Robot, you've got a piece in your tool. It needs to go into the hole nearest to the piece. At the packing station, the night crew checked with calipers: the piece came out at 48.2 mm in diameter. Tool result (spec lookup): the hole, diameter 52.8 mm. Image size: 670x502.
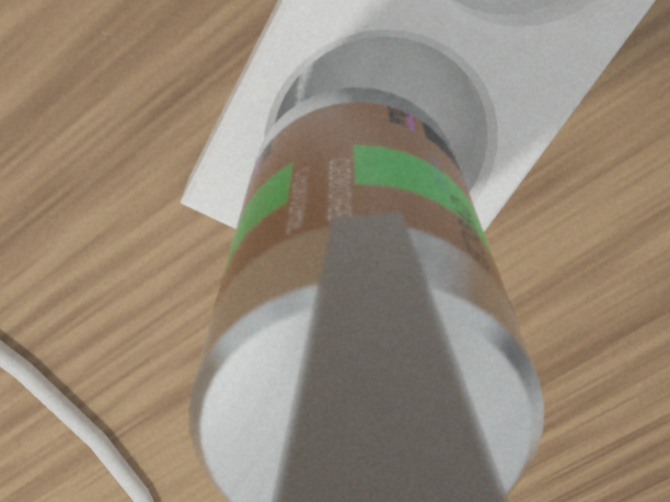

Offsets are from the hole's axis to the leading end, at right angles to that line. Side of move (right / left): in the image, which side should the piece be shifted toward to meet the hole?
Right
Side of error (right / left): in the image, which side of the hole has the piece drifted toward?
Left
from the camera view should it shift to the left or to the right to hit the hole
to the right
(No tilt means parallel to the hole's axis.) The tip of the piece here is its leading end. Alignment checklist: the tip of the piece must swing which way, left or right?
left
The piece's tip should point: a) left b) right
a
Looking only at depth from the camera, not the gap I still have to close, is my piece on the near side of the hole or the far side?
It's on the far side.
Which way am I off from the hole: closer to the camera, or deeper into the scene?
Deeper into the scene.
